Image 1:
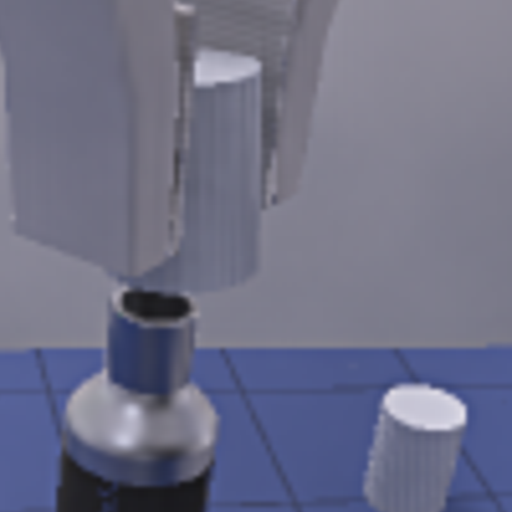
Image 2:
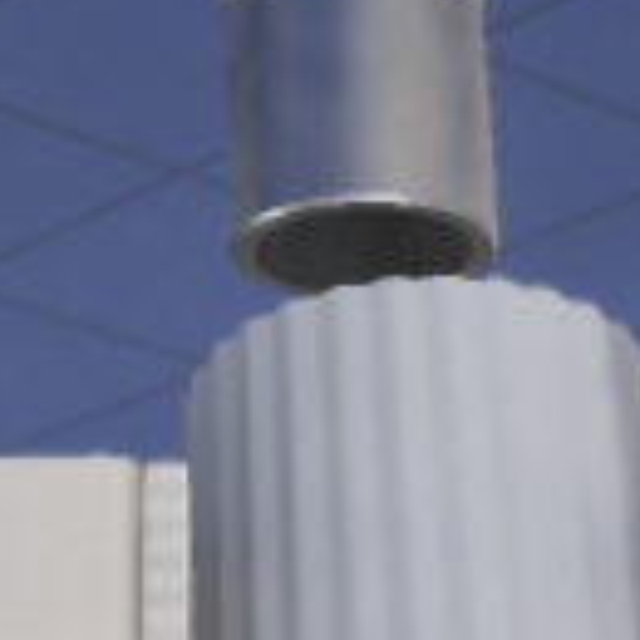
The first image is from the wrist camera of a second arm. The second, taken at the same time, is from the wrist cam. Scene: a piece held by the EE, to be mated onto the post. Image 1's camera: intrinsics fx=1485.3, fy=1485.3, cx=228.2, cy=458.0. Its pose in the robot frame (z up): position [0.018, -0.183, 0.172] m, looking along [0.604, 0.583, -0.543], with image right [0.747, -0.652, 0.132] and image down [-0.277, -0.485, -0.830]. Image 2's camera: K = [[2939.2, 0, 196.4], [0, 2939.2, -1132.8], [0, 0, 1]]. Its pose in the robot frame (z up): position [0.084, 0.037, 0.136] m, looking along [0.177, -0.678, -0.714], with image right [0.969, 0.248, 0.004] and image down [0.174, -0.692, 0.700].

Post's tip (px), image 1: (155, 303)
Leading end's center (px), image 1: (182, 266)
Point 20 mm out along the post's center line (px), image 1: (175, 136)
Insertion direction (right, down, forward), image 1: [-0.13, 0.83, 0.54]
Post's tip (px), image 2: (364, 253)
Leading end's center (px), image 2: (422, 403)
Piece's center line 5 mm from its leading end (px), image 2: (433, 546)
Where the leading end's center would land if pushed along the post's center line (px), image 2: (415, 269)
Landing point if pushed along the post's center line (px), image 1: (177, 303)
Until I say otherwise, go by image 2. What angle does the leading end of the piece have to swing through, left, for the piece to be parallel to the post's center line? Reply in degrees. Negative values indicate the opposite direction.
-1
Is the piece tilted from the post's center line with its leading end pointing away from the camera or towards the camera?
Away
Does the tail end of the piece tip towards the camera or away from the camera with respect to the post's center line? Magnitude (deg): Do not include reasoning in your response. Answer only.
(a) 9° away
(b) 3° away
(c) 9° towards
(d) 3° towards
c
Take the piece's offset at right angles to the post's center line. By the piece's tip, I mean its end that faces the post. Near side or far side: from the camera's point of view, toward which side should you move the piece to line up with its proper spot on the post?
Near side
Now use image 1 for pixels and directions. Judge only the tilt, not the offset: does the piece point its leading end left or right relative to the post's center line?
Right
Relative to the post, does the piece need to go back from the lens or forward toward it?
Forward toward the lens, 1 mm.
